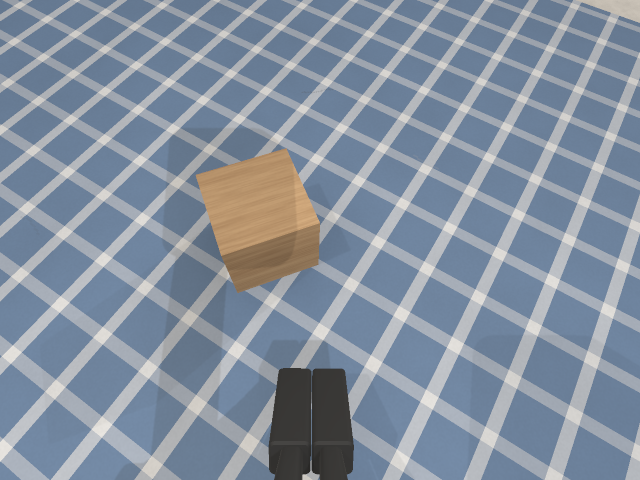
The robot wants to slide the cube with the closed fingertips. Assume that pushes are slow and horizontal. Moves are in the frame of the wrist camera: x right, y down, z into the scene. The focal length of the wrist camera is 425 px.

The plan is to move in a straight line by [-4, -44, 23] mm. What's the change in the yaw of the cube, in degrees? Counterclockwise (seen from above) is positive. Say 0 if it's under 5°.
20
